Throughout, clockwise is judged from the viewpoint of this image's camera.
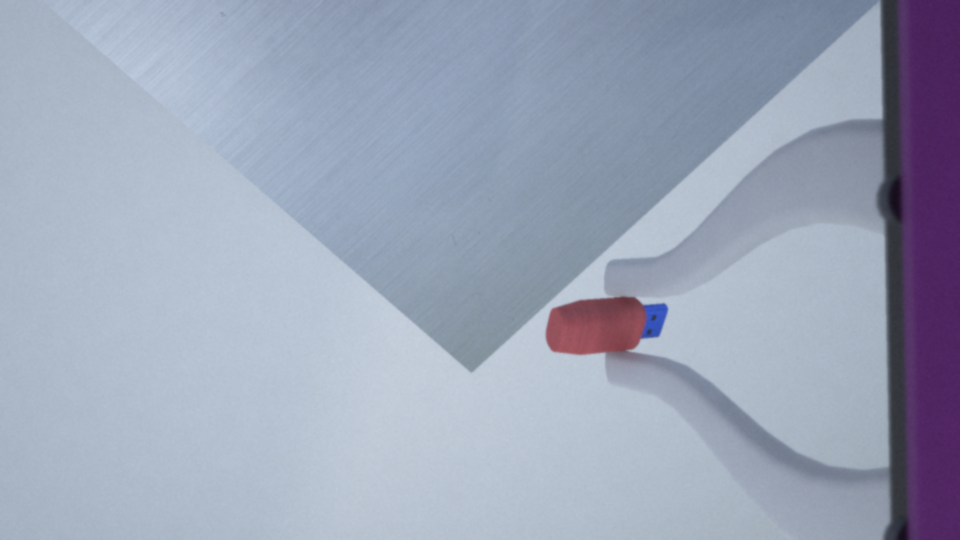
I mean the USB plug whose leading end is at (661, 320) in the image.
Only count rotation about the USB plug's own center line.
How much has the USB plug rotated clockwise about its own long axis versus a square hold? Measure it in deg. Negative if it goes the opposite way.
31
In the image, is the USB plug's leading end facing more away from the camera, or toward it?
away
